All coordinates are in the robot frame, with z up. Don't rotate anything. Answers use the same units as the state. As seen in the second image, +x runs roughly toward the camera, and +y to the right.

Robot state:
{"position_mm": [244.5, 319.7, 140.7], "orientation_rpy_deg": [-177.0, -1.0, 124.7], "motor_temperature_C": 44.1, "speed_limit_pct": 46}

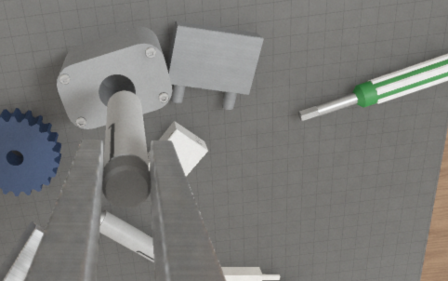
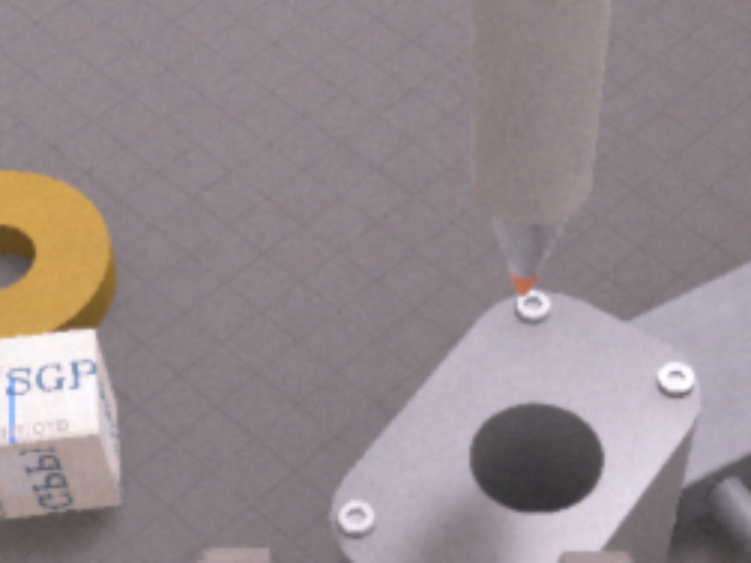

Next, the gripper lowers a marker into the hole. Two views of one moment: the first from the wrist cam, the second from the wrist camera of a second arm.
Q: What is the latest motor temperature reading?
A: 44.1 C

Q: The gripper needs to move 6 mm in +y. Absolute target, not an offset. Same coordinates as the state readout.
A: [244.5, 325.7, 140.7]

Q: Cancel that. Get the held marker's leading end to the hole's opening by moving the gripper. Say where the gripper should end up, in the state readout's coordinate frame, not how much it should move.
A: [252.9, 321.7, 116.6]
